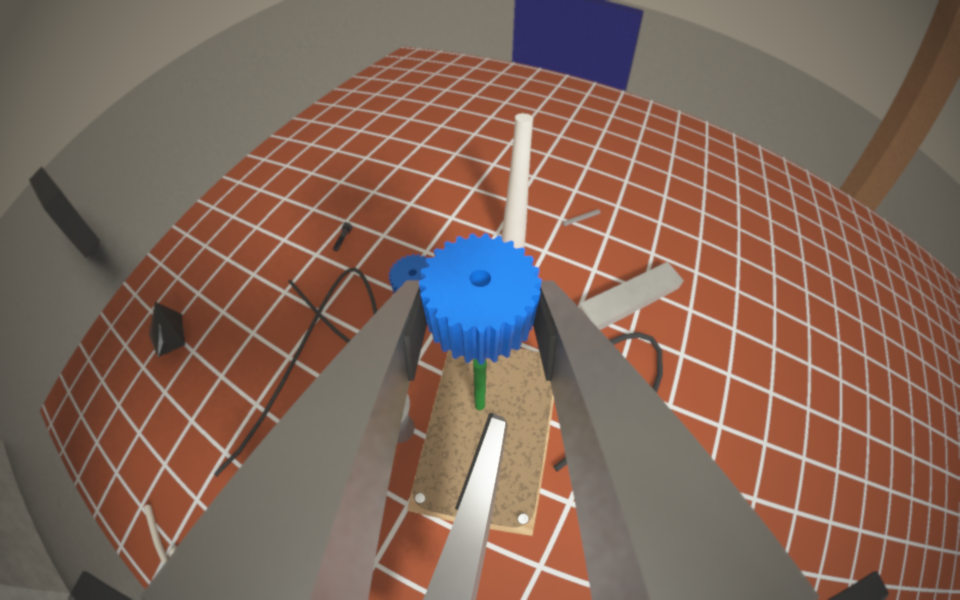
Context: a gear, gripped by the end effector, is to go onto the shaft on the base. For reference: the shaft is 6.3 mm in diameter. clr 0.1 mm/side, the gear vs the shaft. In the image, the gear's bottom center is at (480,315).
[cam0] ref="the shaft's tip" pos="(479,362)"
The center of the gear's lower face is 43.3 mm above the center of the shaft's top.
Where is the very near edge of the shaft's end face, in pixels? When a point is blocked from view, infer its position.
(479,368)
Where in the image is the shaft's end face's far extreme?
(479,355)
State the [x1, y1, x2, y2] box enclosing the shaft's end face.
[472, 355, 486, 368]
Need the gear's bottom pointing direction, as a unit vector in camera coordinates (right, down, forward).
[0.00, 0.55, 0.84]
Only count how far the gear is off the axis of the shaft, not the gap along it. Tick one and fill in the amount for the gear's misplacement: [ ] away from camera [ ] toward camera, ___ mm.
Toward camera, 1.9 mm
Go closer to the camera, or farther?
Farther.
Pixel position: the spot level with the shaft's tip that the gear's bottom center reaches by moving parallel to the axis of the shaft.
(480,366)
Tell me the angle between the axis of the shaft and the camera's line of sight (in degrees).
24°
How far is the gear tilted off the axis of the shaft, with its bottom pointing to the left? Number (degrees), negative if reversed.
0
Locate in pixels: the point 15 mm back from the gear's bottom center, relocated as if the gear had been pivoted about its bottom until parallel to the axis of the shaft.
(480,290)
